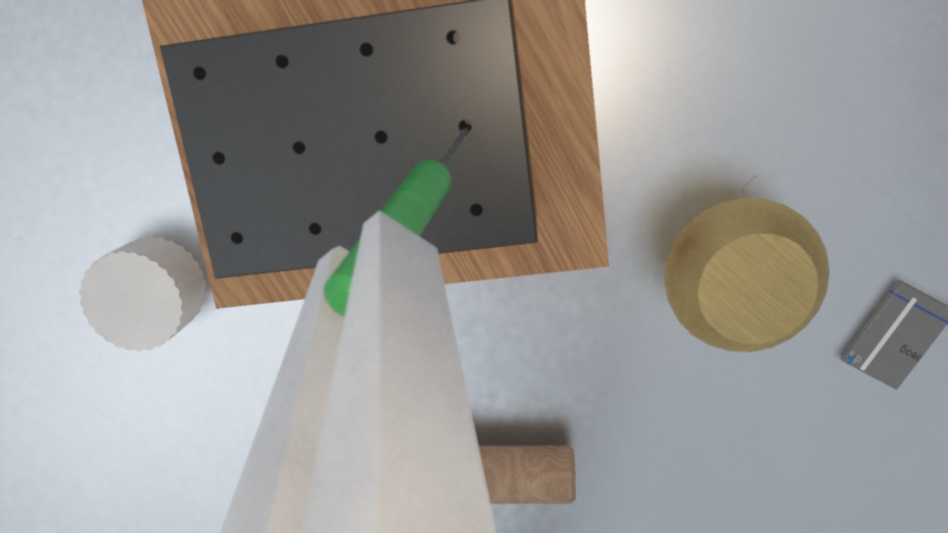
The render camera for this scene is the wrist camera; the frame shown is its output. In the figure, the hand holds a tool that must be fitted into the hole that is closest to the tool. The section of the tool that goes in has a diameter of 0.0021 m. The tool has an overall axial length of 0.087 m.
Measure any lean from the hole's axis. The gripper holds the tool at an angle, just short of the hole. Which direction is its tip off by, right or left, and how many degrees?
Right, 11 degrees

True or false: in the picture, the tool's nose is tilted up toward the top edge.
True

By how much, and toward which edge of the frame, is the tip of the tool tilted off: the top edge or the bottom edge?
15° toward the top edge

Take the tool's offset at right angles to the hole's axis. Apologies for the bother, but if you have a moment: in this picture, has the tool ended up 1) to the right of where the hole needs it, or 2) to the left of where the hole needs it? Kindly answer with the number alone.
1
